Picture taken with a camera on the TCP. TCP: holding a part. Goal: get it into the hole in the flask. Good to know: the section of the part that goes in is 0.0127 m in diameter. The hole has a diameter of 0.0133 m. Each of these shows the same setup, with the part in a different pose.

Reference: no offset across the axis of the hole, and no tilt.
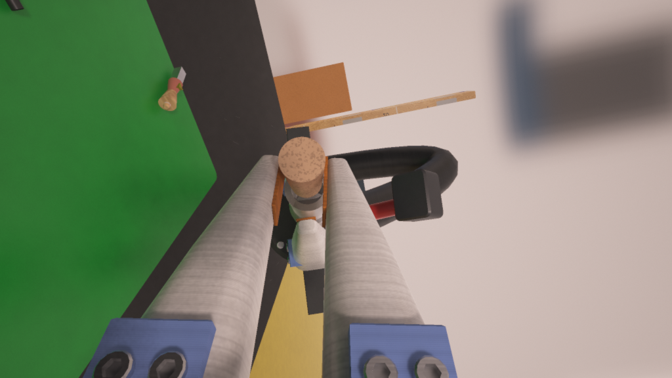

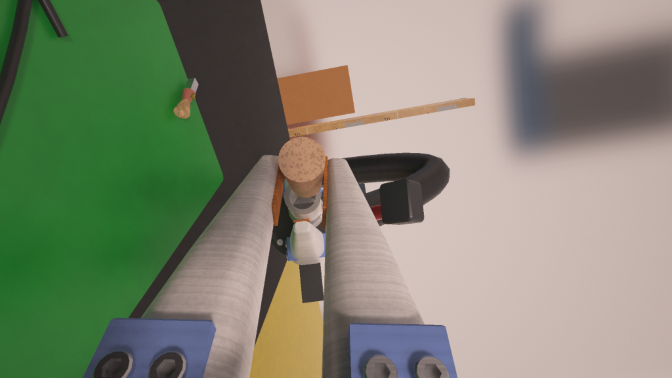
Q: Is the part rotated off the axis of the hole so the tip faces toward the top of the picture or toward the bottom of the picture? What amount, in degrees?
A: 0°
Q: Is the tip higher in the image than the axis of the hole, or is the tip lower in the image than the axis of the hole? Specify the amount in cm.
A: Lower, 0.26 cm
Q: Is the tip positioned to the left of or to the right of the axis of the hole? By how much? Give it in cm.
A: Right, 0.37 cm
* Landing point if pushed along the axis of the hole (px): [309, 201]
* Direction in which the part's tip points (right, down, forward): [-0.05, 0.19, 0.98]

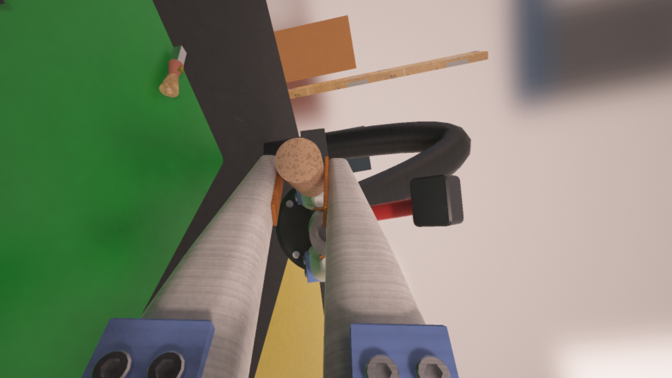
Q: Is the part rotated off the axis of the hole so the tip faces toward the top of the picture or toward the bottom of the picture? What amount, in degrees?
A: Down, 6°
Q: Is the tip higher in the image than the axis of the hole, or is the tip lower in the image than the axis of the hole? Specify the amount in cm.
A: Higher, 1.96 cm
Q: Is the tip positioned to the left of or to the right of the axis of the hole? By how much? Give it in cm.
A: Left, 0.88 cm
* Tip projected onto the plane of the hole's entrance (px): [311, 182]
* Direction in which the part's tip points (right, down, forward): [0.05, 0.18, 0.98]

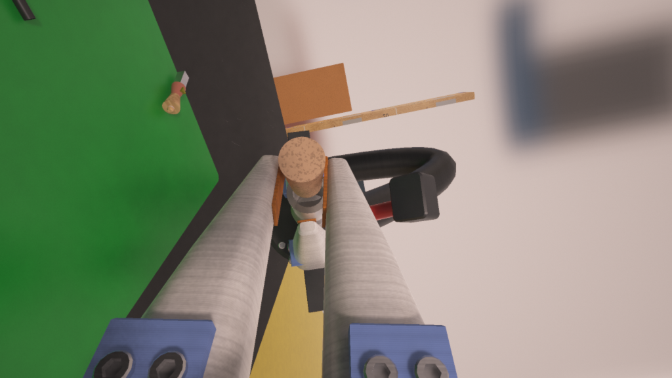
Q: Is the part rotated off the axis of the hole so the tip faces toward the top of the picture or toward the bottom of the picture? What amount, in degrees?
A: 0°
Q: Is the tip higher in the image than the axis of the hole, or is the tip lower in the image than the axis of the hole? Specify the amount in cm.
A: 0.00 cm
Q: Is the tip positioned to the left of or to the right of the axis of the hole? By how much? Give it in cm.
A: 0.00 cm
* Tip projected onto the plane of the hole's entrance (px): [308, 192]
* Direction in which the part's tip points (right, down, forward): [-0.05, 0.19, 0.98]

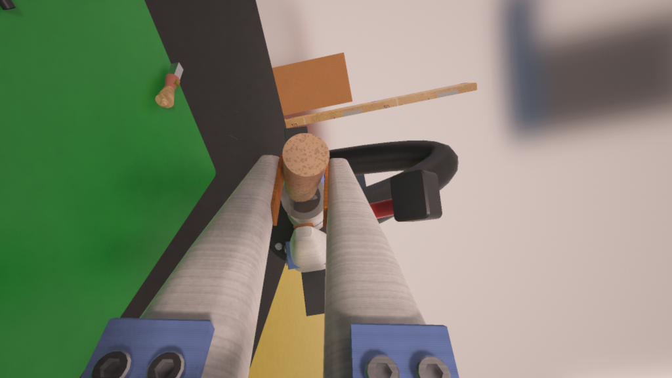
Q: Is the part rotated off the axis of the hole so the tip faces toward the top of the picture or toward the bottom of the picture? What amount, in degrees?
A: Down, 7°
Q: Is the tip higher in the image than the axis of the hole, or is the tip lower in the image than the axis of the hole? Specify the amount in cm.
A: Higher, 0.21 cm
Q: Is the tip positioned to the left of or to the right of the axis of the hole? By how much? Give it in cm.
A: Left, 0.07 cm
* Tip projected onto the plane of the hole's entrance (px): [302, 191]
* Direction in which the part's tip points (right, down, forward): [-0.15, 0.29, 0.94]

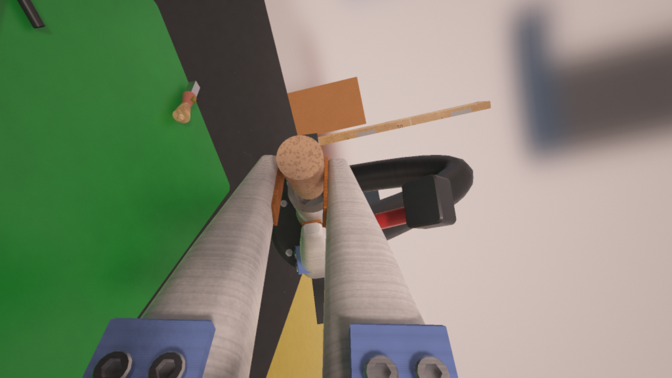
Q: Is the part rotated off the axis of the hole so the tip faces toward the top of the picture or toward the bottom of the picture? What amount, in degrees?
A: 0°
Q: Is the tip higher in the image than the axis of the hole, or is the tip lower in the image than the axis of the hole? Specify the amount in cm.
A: Lower, 0.01 cm
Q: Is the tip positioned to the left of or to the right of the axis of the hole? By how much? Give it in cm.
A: 0.00 cm
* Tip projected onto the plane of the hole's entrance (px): [311, 190]
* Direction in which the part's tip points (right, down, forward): [0.01, 0.24, 0.97]
